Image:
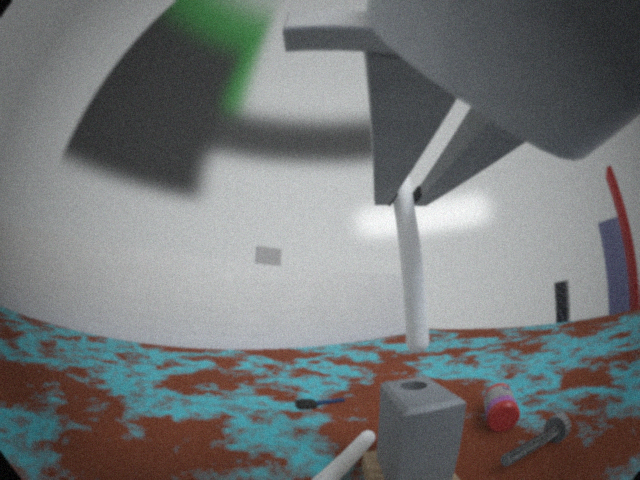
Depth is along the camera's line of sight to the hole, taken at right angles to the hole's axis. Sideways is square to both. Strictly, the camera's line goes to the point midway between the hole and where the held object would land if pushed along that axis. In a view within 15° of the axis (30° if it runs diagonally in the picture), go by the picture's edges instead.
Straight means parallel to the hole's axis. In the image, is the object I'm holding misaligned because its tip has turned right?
Yes
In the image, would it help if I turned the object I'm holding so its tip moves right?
No
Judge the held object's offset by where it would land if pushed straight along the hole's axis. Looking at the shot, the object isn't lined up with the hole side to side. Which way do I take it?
Left
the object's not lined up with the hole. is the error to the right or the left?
to the right
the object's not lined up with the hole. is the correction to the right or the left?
to the left
